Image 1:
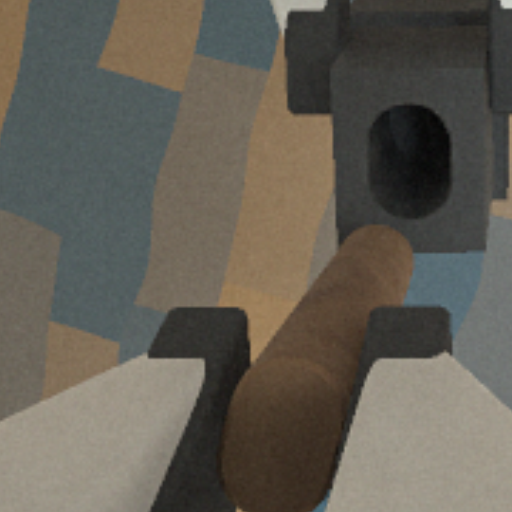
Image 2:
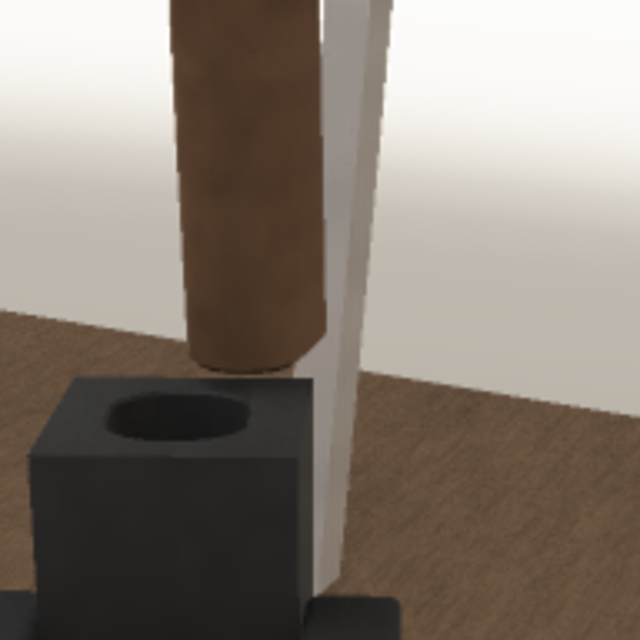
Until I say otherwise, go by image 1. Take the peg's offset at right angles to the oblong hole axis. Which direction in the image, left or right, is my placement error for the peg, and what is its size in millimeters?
Left, 3.4 mm
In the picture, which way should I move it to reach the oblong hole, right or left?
right
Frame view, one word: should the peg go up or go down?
up
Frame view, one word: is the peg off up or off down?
down
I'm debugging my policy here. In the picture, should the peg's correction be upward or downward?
Upward
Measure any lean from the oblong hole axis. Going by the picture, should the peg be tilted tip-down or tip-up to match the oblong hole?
tip-up
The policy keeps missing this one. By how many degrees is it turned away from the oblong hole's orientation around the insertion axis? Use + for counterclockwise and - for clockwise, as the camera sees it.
-18.2°
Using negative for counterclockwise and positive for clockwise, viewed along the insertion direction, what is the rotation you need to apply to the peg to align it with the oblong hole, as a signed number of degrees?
-18.2°
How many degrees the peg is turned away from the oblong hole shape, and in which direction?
18.2° clockwise
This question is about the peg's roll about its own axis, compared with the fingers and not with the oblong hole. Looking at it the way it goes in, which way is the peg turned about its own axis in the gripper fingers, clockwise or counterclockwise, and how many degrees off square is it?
18.1° clockwise
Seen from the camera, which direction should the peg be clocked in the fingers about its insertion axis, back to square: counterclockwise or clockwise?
counterclockwise
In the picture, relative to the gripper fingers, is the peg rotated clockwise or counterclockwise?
It's rotated clockwise.
